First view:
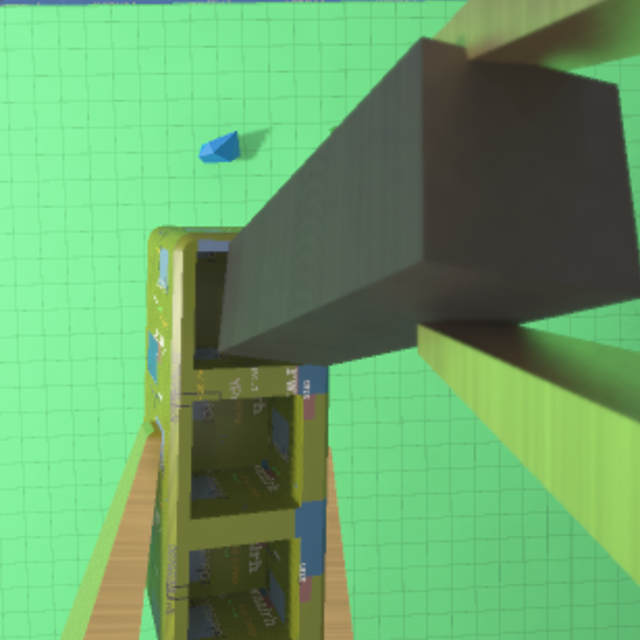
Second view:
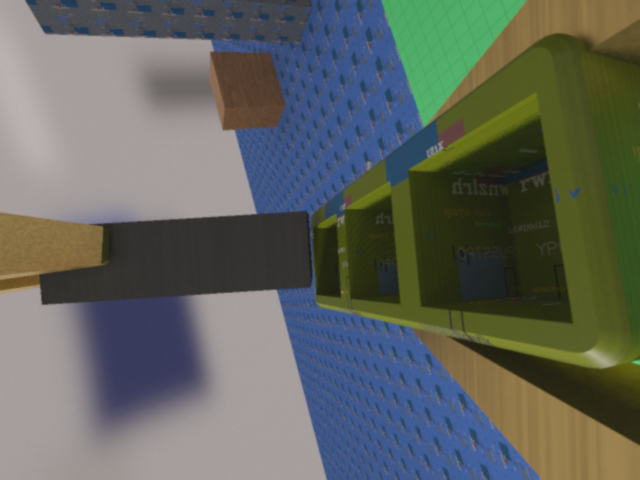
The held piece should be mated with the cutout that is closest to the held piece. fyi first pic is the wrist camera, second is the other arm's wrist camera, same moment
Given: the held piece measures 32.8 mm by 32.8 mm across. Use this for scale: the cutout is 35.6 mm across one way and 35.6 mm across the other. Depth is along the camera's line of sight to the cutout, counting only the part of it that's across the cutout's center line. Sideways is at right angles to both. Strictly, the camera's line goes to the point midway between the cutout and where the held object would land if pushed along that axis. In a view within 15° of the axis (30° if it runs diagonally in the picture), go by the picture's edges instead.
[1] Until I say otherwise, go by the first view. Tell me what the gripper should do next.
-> Swing the held piece's tail end 16 deg down in the image and 9 deg away from the camera, pivoting on its tip. Roll it 9 deg counterclockwise, as seen from its tail end. Shift the held piece 5 mm down in the image and 4 mm toward the camera. Then push it straight in.
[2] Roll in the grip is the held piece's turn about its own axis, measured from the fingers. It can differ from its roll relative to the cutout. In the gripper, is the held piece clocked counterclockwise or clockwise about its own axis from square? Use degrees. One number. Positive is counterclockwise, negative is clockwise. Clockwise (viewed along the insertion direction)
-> -10
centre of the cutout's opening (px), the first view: [251, 309]
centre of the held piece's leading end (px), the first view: [276, 304]
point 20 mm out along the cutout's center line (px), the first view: [272, 321]
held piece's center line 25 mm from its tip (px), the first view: [305, 288]
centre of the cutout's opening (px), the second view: [325, 258]
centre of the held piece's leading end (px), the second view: [309, 247]
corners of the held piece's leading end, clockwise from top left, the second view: [305, 210], [308, 214], [312, 275], [310, 287]
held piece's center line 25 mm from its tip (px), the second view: [257, 250]
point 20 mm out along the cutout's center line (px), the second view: [283, 259]
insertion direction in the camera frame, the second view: [0.95, -0.01, 0.32]
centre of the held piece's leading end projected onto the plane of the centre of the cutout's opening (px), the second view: [322, 246]
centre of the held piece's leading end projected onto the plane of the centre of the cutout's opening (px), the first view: [269, 301]
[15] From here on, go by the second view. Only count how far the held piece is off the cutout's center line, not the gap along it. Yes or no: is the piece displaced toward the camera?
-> No
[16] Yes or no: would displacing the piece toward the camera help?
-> Yes
